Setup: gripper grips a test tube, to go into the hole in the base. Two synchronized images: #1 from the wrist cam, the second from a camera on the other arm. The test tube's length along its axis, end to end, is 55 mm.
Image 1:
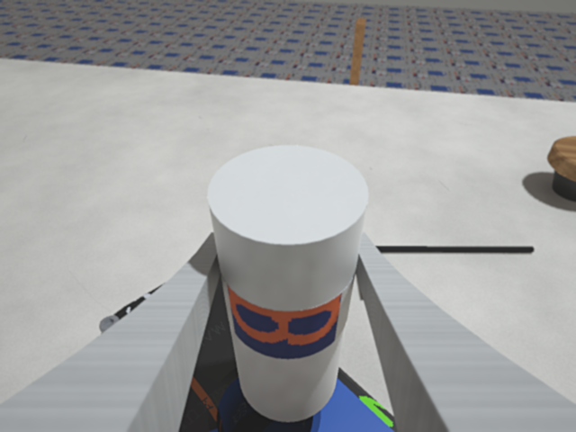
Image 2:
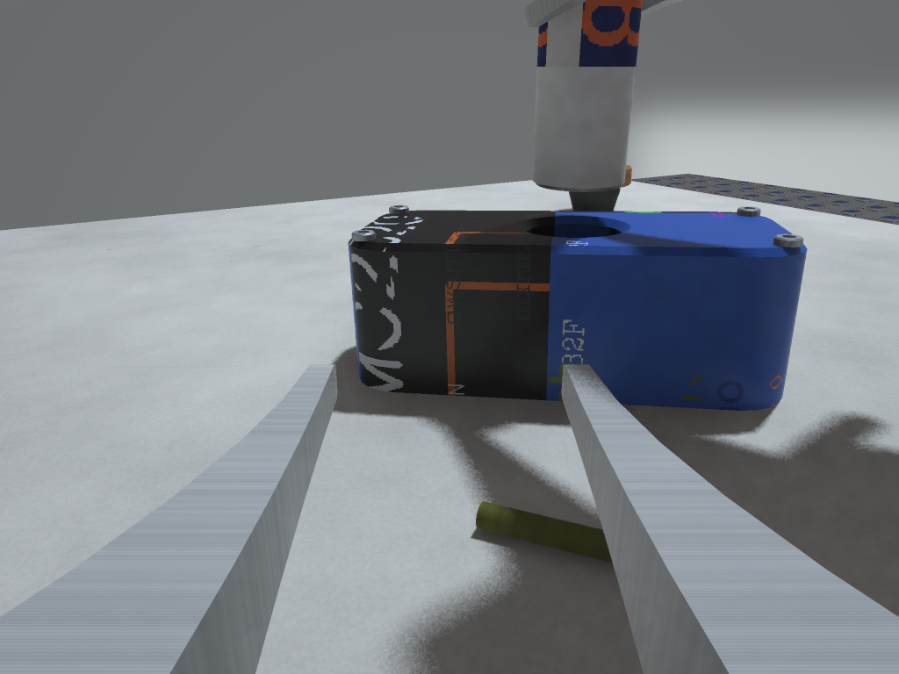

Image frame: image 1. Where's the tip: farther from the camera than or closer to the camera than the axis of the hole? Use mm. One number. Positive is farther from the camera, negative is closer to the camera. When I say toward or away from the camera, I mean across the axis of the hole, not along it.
+4
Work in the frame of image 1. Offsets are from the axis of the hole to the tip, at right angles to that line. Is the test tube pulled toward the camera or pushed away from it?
pushed
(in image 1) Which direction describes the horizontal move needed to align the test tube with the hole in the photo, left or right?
Left
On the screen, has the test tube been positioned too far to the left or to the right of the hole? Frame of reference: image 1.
It has been positioned too far to the right.
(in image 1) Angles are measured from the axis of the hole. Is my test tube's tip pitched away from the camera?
Yes.
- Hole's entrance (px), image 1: [264, 409]
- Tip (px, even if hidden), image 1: [288, 372]
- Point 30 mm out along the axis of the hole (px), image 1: [259, 338]
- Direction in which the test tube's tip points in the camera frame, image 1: [0.00, 0.75, 0.66]
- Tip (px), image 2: [577, 184]
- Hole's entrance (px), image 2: [573, 225]
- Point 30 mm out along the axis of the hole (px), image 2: [579, 96]
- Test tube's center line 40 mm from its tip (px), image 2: [590, 7]
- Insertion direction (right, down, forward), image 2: [0.03, 0.94, 0.35]
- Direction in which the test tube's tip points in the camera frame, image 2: [0.00, 0.92, 0.38]
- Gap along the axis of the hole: 9 mm
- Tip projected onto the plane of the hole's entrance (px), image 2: [575, 220]
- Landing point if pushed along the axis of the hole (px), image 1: [287, 391]
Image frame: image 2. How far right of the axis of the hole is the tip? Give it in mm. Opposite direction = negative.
0
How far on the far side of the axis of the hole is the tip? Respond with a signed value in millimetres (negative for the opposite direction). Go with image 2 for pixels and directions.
+7
